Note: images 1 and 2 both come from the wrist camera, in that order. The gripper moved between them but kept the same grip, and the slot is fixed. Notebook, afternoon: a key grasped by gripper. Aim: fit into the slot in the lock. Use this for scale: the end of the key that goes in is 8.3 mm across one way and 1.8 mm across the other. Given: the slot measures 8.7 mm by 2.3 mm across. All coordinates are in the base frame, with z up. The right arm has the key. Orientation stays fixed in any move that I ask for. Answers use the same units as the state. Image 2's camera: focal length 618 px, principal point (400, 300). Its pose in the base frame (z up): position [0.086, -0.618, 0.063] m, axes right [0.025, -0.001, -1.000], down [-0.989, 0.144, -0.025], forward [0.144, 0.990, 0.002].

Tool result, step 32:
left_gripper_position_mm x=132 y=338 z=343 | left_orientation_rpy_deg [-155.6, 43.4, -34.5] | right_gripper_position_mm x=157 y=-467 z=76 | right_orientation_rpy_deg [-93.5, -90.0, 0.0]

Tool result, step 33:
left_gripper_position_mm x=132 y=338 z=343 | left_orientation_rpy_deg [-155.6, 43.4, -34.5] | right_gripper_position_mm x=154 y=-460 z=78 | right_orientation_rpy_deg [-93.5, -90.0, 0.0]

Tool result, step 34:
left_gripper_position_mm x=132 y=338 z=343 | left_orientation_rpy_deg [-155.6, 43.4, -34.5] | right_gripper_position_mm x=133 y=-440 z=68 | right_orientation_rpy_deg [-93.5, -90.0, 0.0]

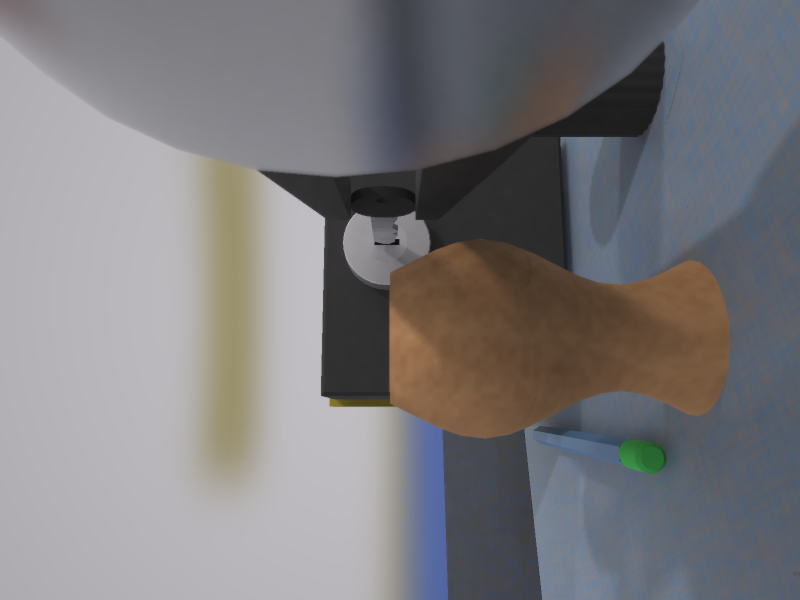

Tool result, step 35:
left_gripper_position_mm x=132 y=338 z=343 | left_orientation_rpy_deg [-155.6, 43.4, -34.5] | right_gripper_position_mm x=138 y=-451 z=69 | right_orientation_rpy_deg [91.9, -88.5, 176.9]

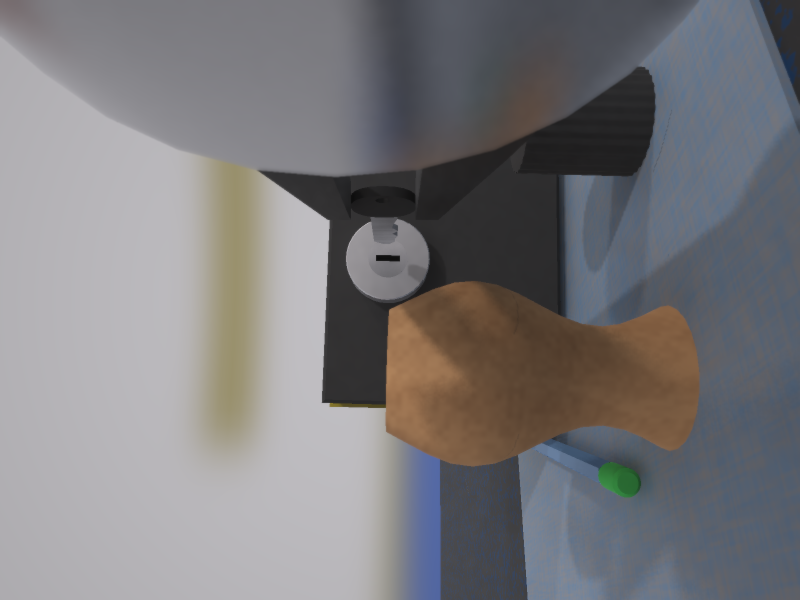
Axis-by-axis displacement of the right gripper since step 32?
x=-19 y=16 z=-7
